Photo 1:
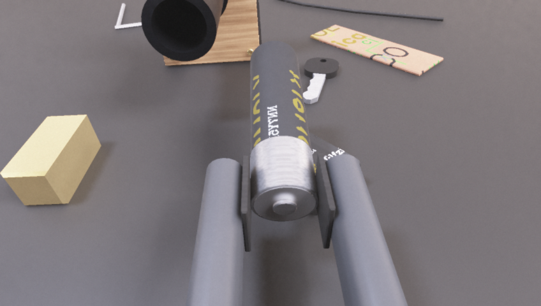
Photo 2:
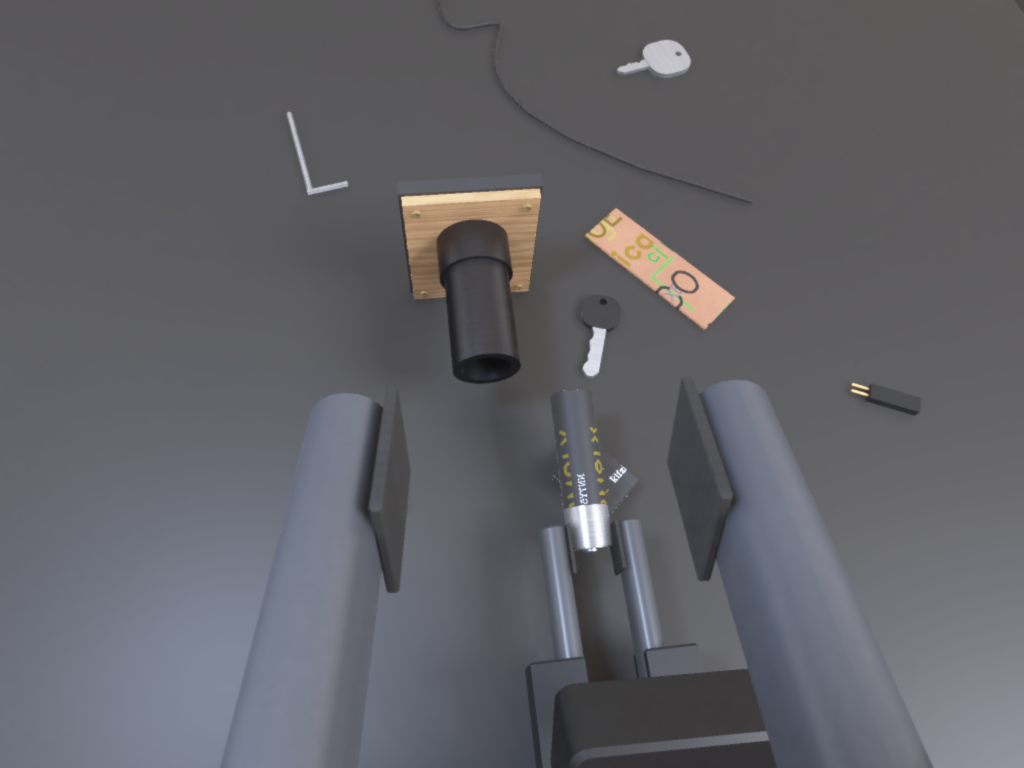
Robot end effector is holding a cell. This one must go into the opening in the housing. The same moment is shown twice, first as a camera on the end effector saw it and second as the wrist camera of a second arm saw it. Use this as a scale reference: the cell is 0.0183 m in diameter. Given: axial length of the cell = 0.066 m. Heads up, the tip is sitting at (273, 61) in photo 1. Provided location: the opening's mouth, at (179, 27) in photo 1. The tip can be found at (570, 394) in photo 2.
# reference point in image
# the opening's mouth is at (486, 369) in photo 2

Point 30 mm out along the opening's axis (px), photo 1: (163, 61)
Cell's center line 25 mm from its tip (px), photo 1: (277, 104)
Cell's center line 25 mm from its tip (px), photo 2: (578, 451)
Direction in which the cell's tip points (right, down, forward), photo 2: [-0.10, -0.96, 0.26]
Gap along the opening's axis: 9.5 mm
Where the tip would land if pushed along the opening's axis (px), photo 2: (567, 374)
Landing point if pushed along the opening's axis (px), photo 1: (272, 51)

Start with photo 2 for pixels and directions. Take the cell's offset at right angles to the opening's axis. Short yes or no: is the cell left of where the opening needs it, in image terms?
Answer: No

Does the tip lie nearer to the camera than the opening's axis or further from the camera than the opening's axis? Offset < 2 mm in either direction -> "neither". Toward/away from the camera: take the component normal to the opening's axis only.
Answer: Further

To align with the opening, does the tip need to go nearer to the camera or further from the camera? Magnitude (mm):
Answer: 16.6 mm nearer

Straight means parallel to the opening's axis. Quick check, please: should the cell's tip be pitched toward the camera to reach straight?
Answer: No

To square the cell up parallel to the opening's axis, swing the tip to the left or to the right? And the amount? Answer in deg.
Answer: 1° left

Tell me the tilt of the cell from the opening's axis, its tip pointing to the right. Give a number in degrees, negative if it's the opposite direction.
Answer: 1

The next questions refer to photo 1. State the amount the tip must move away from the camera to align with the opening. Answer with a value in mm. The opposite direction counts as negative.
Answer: -2.0

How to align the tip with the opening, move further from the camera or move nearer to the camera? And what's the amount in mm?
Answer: 2.0 mm nearer
